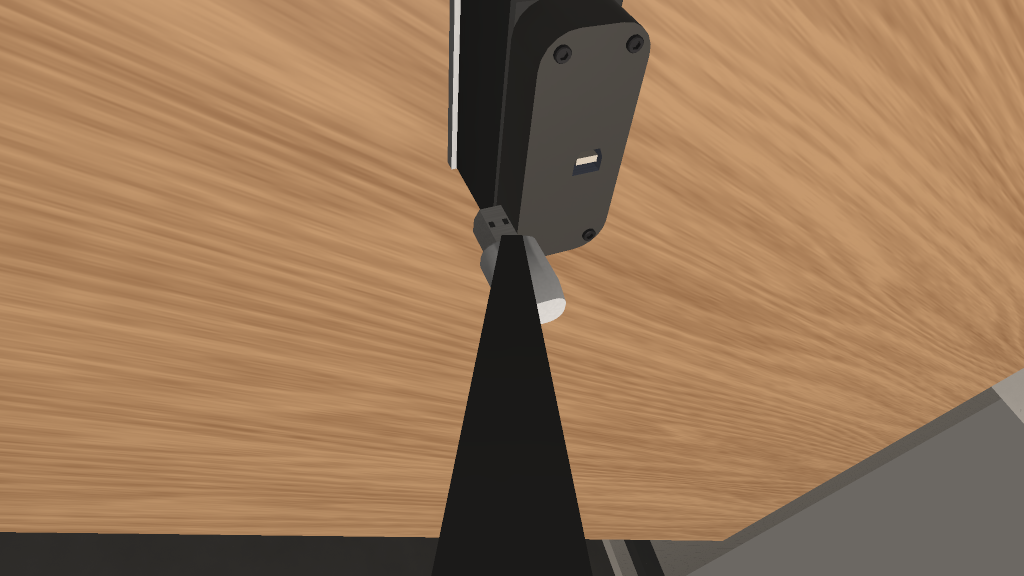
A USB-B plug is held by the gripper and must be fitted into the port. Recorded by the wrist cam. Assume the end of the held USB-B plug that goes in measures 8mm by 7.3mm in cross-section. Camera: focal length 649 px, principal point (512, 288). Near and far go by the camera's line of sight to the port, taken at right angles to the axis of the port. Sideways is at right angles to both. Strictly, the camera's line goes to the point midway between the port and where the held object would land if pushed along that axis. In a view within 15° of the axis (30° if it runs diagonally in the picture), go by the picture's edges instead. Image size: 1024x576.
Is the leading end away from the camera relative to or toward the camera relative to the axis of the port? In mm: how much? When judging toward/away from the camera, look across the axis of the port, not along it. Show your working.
Leading end at (488, 217), port at (588, 161)
Gap along the axis ≈ 12.1 mm
Pushed straight in, it lands at (471, 186)
Its miss has a component of 46.0 px toward the camera
Scale that way ≈ 2.62 px/mm
Offset = 46.0 / 2.62 = 17.6 mm
Answer: 17.6 mm toward
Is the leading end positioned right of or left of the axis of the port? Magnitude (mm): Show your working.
Leading end at (488, 217), port at (588, 161)
Gap along the axis ≈ 12.1 mm
Pushed straight in, it lands at (471, 186)
Its miss has a component of 110.8 px left
Scale that way ≈ 3.81 px/mm
Offset = 110.8 / 3.81 = 29.1 mm
Answer: 29.1 mm left
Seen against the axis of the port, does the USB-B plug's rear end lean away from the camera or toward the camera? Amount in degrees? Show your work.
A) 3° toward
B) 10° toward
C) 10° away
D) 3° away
If it were straight, the USB-B plug would be seen about 48° from end-on
It's seen about 51° from end-on
Its rear end leans 51 - 48 = 3° away from the camera, so its leading end points toward the camera
Answer: D
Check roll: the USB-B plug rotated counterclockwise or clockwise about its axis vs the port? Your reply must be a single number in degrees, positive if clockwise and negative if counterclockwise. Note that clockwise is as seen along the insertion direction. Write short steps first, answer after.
Across its leading end, its midline runs from (473, 220) to (503, 213)
Matched to the port, that would run from (473, 220) to (503, 213)
So it's rolled about 0°
Answer: 0
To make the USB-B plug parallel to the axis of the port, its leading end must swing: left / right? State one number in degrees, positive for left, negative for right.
1
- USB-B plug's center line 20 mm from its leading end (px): (520, 277)
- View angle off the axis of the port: 49°
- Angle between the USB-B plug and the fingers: 28°
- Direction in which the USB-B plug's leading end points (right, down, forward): [-0.39, -0.74, 0.54]
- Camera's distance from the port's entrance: 18.1 cm
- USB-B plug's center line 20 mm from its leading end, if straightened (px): (521, 274)
